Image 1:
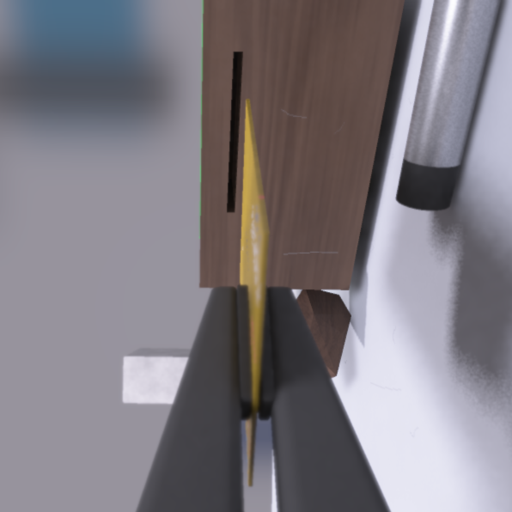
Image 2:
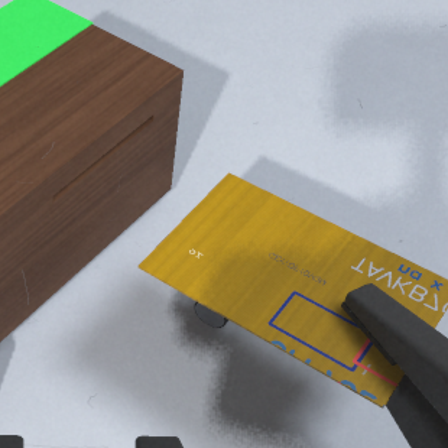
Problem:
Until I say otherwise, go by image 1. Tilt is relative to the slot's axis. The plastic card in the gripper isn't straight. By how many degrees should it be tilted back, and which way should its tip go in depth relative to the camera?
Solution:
2°, tip toward the camera

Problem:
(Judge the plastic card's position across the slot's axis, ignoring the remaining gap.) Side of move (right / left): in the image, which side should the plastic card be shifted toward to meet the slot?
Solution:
Left

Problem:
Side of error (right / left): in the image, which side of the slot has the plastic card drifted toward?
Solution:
Right

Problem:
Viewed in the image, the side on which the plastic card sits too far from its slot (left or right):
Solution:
Right

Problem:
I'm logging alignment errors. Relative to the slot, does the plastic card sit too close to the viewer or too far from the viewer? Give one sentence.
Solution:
It sits too far from the viewer.

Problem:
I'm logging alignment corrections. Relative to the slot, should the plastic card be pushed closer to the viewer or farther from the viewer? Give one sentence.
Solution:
It should be pushed closer to the viewer.

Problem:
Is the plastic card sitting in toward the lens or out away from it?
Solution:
out
